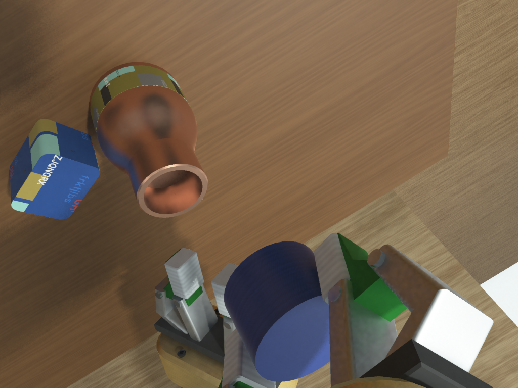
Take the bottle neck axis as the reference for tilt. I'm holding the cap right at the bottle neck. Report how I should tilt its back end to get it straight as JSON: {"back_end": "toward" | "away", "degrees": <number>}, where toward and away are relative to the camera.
{"back_end": "away", "degrees": 13.4}
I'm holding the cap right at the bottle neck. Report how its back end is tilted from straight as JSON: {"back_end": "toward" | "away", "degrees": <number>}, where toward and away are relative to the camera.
{"back_end": "toward", "degrees": 13.4}
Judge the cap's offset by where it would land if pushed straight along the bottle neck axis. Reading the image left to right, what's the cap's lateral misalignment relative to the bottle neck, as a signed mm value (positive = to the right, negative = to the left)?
+21 mm
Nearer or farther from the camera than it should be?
nearer
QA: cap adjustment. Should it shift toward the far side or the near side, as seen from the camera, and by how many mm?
Far side, 4 mm
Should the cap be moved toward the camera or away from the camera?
away from the camera
